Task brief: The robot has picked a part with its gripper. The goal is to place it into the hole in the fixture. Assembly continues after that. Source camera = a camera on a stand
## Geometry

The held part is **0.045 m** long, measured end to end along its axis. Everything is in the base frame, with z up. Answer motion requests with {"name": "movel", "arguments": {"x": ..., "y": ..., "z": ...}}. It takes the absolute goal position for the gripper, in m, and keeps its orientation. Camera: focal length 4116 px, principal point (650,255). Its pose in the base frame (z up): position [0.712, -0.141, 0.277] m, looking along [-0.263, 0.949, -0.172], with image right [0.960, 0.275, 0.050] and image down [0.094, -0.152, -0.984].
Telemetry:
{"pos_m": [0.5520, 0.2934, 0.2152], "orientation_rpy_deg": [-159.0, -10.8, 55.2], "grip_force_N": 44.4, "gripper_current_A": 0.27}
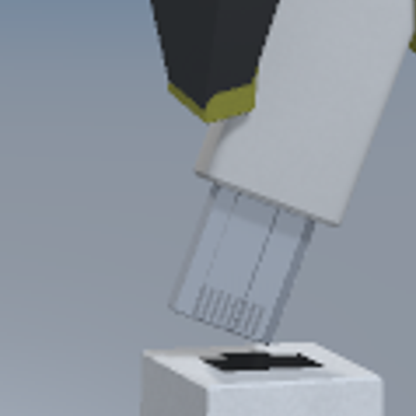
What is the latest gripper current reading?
0.27 A
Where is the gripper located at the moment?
[0.5520, 0.2934, 0.2152]
